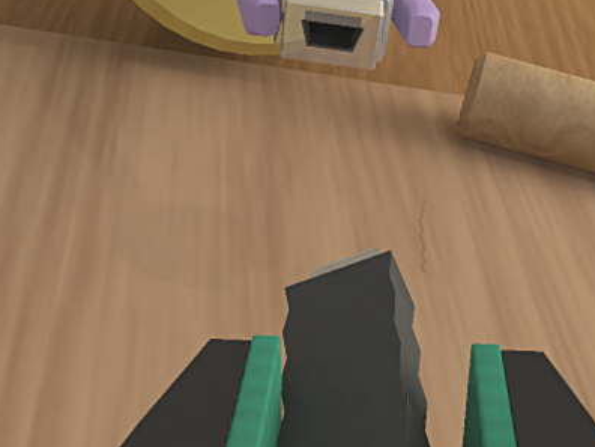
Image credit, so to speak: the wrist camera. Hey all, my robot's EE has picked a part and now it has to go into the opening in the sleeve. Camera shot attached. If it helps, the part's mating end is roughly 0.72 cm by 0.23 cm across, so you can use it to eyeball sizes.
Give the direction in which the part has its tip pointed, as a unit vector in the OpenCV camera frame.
[0.00, -0.57, 0.82]
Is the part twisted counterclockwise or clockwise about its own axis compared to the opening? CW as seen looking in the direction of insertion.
Counterclockwise
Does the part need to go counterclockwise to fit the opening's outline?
No
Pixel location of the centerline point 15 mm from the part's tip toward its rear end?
[352, 355]
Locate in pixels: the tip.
[348, 266]
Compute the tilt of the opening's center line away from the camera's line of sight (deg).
19°
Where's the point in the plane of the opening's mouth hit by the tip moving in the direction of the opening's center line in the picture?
[359, 47]
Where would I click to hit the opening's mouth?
[330, 36]
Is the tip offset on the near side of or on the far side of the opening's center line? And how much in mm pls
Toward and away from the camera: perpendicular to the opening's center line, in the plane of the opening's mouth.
Far side, 1.3 mm
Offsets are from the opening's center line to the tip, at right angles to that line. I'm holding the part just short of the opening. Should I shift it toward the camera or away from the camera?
I should shift it toward the camera.
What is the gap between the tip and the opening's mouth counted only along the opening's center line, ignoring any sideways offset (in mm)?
63.1 mm
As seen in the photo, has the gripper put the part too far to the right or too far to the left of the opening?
It has put it too far to the right.
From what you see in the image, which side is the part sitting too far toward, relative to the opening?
The right
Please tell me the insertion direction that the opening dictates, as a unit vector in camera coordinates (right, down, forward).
[0.04, -0.56, 0.82]
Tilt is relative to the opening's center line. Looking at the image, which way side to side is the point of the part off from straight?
Left
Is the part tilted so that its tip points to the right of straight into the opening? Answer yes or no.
no
